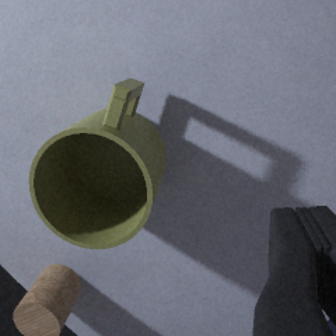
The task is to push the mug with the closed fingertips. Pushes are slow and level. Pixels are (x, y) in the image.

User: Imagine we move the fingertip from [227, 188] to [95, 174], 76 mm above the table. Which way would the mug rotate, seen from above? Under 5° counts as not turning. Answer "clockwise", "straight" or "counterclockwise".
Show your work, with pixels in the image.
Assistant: In the image, it goes mostly left.
The center of mass is at [109, 161]. Projected to the push's height, it's at [97, 175].
The push's line passes through the center of mass.
Pushing left, through the center of mass, slides it with almost no turn.
Answer: straight
